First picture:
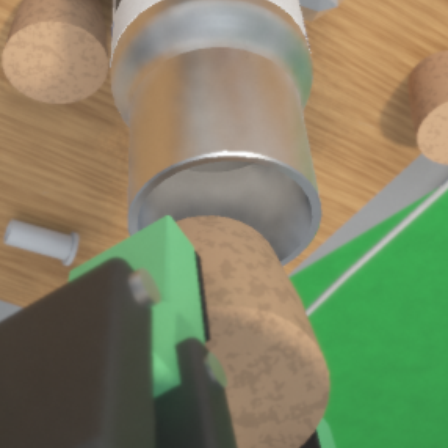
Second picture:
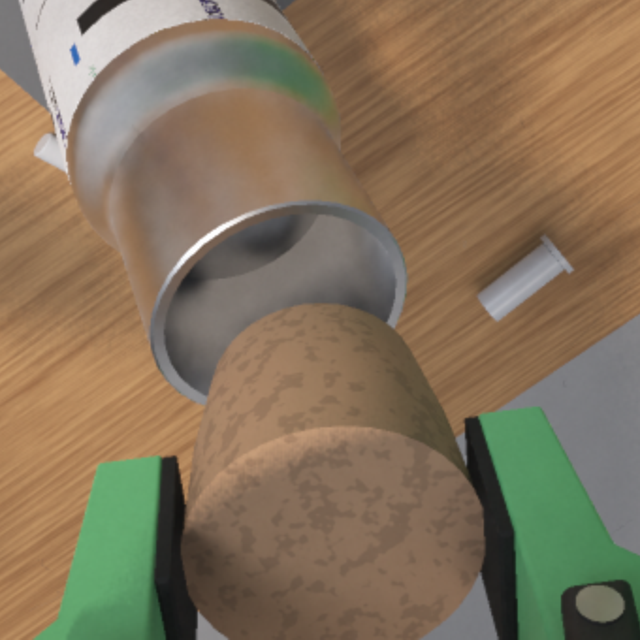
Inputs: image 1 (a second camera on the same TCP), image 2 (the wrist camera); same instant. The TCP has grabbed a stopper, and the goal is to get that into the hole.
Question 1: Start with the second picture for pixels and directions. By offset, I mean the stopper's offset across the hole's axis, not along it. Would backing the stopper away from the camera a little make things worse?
Yes

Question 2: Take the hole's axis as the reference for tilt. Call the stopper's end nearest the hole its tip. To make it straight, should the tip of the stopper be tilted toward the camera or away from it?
The tip should be tilted 13° toward the camera.

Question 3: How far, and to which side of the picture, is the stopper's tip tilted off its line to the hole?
11° to the right

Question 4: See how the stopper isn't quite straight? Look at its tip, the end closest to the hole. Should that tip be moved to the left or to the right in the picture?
Left

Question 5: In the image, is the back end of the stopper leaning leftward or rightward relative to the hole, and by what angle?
Leftward, 11°
